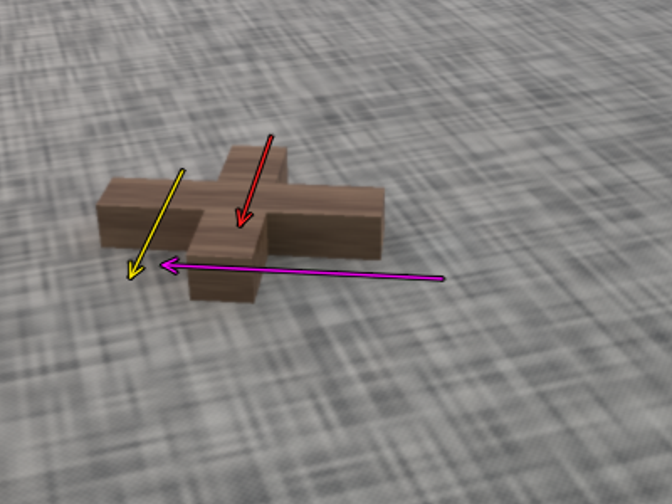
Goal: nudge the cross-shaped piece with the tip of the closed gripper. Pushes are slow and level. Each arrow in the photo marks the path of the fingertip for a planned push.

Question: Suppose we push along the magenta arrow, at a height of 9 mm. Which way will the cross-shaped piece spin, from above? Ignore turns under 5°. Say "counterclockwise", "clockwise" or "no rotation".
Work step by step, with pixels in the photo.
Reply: The push goes from [442, 278] to [162, 265].
In the photo, it goes mostly left.
The center of mass is at [242, 217]. Projected to the push's height, it's at [241, 210].
The push's line passes below the center of mass.
Pushing left, below the center of mass, turns it clockwise.
Answer: clockwise
